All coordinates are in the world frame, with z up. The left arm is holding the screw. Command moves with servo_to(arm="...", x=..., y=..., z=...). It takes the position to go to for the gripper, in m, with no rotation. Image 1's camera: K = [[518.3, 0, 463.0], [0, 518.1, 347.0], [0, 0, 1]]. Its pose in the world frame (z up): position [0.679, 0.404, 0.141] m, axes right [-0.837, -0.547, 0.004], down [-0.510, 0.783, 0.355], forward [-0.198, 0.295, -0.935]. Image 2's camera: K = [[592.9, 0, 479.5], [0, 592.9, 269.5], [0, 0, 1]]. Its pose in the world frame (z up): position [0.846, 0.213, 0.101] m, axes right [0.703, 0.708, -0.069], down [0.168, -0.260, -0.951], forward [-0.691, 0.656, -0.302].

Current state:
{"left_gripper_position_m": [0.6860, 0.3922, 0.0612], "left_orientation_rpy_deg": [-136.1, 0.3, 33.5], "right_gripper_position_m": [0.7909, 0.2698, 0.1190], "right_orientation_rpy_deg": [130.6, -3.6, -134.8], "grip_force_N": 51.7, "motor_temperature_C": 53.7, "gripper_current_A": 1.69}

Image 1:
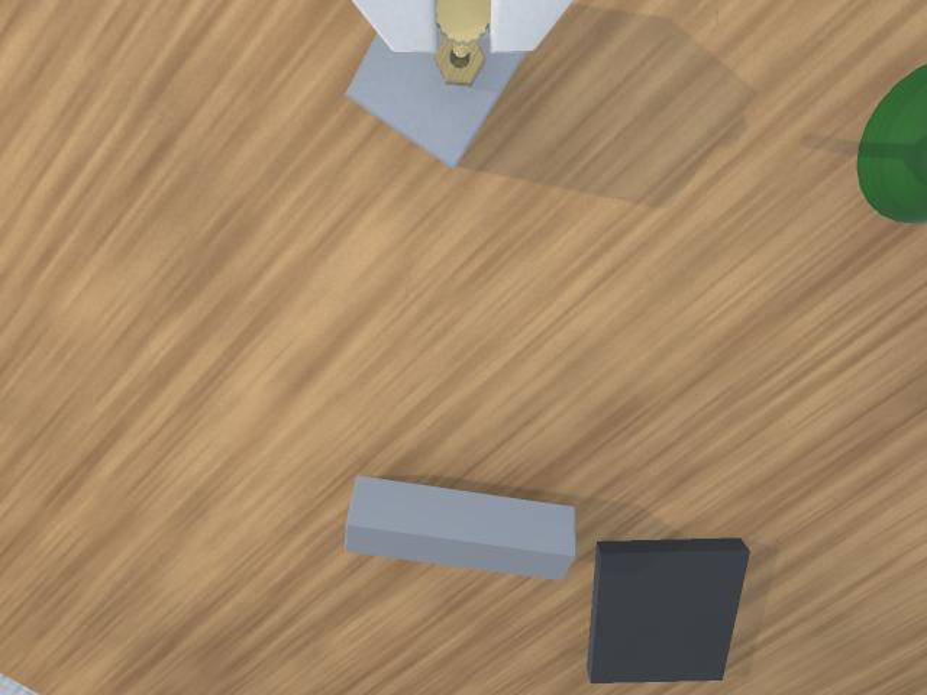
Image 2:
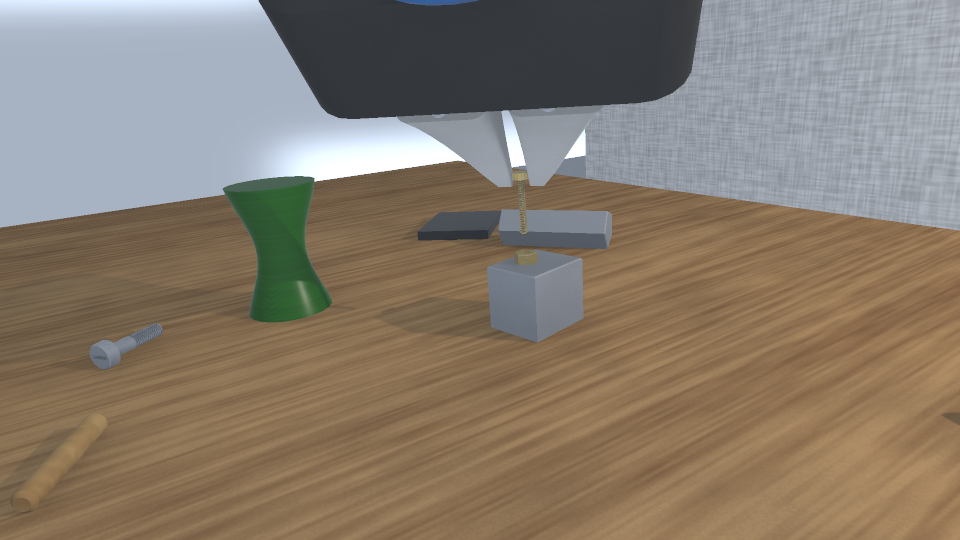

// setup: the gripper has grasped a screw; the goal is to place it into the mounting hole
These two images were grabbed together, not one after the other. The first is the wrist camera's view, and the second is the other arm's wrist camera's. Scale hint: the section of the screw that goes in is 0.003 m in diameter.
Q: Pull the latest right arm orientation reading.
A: [130.6, -3.6, -134.8]

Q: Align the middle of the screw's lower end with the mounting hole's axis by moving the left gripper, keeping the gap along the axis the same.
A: servo_to(arm="left", x=0.6861, y=0.3924, z=0.0612)
